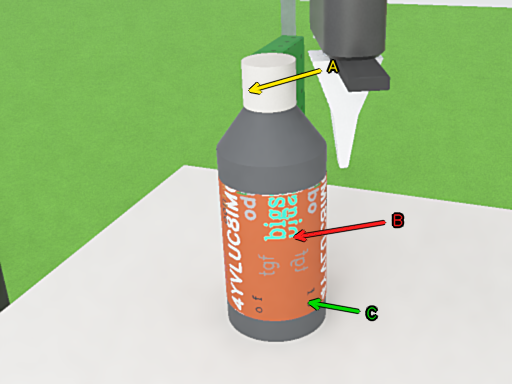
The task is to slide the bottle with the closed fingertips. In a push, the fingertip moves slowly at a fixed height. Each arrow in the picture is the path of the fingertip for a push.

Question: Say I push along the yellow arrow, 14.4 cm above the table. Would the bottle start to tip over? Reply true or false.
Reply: true
